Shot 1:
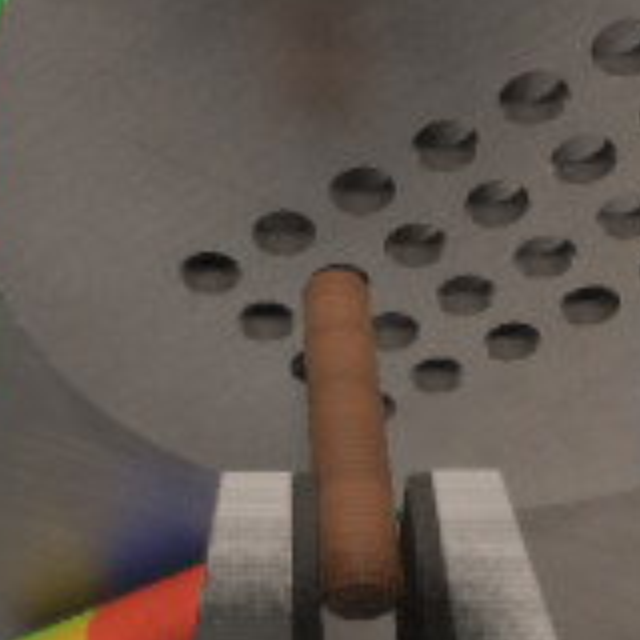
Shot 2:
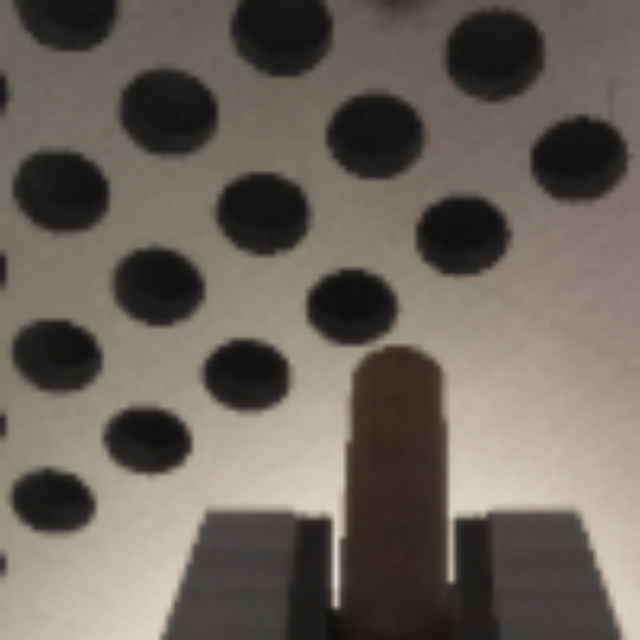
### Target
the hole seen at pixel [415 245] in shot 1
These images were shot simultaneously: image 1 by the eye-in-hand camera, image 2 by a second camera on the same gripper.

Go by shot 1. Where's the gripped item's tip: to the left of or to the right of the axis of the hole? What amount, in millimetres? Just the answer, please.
9.1 mm left
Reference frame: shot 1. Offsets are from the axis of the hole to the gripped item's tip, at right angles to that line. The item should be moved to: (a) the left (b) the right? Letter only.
b
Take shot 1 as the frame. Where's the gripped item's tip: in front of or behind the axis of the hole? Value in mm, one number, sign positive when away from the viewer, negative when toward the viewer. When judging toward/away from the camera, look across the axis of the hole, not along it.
-8.2
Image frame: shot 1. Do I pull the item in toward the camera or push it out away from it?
Push it out away from the camera, 8.2 mm.
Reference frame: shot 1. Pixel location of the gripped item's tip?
x=334, y=287
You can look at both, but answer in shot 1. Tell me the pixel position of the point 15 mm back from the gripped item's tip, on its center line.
x=346, y=427
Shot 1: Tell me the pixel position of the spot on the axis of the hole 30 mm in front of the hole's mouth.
x=458, y=510
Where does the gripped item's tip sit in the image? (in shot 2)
x=398, y=378
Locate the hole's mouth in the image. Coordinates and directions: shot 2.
x=263, y=214
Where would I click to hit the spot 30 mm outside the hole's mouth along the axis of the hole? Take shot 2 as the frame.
x=228, y=469
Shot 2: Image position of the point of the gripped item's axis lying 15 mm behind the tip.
x=395, y=519
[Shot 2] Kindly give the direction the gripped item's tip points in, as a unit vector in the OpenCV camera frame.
[0.02, -0.51, 0.86]
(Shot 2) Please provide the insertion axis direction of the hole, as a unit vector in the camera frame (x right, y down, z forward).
[0.00, -0.51, 0.86]
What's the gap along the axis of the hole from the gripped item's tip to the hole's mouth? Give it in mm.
11.5 mm
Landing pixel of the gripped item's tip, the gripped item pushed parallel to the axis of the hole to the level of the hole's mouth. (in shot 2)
x=398, y=290
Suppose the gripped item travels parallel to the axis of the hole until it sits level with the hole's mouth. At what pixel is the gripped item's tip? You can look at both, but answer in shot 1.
x=328, y=202
